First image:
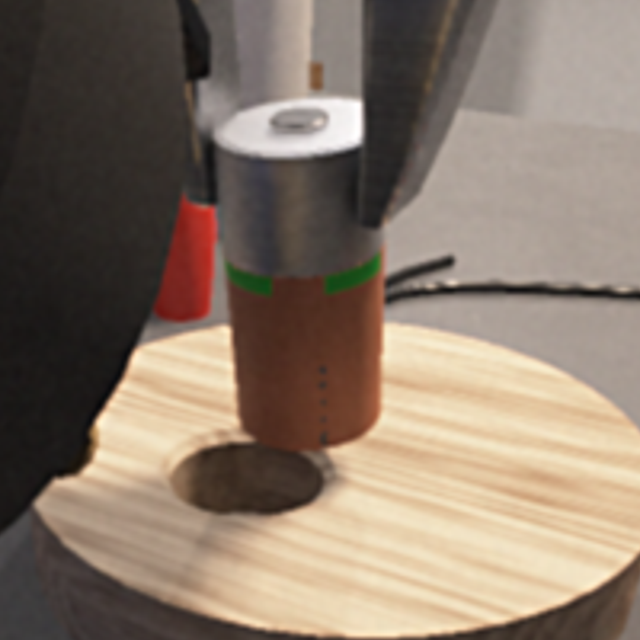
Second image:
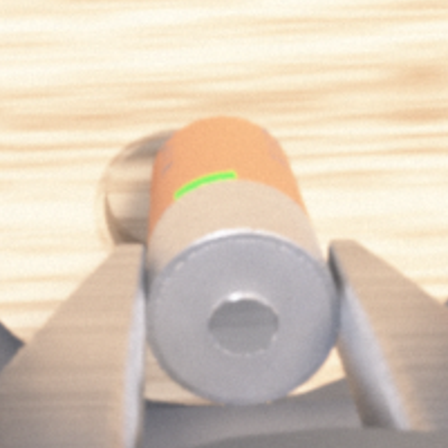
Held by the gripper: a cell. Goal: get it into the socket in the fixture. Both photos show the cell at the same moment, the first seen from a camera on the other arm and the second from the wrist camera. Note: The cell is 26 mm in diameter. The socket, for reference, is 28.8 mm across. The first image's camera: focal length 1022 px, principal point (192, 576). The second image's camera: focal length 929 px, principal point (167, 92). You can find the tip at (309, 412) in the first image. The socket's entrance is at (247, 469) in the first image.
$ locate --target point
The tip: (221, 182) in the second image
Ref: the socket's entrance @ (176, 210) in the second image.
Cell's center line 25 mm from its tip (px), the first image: (304, 282)
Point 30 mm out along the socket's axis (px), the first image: (250, 313)
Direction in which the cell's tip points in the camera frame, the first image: [0.10, 0.76, 0.65]
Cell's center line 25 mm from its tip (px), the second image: (230, 240)
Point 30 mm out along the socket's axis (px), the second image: (184, 263)
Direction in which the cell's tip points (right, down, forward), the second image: [0.00, -0.27, 0.96]
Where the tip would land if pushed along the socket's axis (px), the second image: (216, 168)
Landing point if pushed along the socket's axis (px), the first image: (306, 461)

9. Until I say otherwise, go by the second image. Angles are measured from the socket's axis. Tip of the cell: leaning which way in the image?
Right

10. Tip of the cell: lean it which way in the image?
Left

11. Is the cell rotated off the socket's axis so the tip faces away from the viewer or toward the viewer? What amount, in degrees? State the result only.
6 deg toward

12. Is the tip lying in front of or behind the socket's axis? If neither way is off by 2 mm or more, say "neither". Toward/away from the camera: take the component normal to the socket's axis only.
In front

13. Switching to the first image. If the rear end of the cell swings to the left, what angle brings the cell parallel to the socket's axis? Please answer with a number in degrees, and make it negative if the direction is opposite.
-5

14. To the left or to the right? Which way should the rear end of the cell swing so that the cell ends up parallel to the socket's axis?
Right
